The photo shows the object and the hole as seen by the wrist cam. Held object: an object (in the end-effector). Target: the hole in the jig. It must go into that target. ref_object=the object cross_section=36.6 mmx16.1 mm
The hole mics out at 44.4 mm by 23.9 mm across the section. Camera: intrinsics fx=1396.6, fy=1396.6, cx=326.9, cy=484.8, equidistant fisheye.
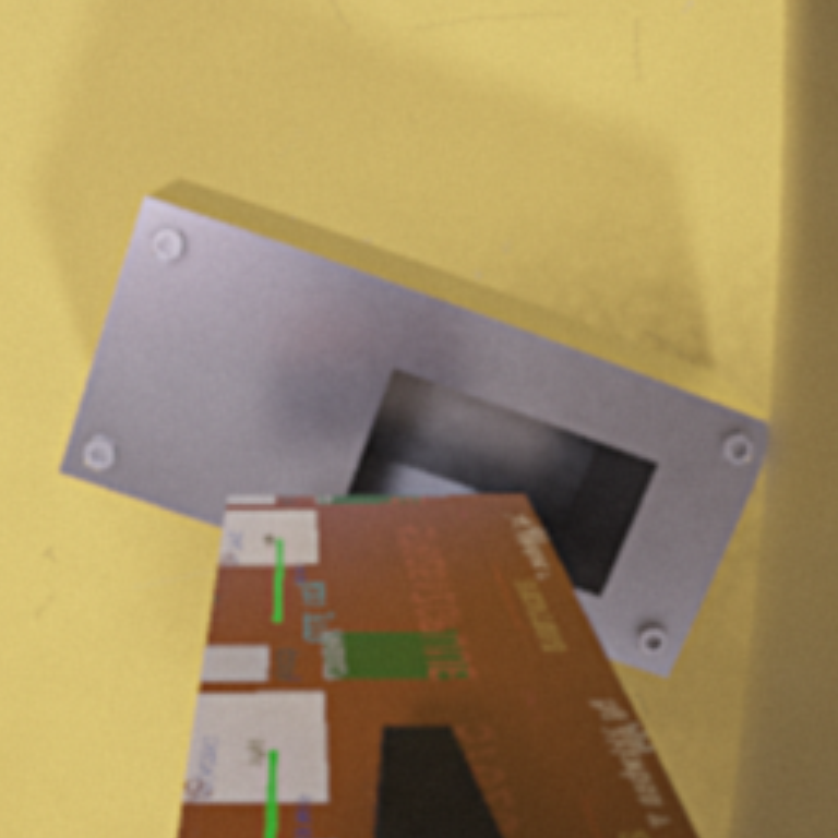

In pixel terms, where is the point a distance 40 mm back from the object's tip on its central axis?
(397, 690)
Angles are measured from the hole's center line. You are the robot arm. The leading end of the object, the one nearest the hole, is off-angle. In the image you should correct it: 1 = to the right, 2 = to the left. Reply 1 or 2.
1
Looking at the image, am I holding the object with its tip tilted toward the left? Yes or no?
Yes
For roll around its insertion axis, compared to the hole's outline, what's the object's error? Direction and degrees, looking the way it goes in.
Counterclockwise 19°
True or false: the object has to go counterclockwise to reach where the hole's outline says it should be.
False.
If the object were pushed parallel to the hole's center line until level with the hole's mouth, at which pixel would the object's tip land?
(371, 464)
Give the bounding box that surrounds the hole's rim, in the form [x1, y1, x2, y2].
[340, 367, 658, 598]
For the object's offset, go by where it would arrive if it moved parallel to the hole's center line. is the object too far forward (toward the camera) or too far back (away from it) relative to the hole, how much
too far forward, 8 mm
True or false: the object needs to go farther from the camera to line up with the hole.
True
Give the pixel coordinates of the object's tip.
(376, 554)
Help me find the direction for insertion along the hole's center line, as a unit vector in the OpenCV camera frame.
[0.02, -0.28, 0.96]
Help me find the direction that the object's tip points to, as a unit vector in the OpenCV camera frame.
[-0.02, -0.29, 0.96]
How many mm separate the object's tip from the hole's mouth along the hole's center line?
42 mm
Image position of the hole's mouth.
(500, 486)
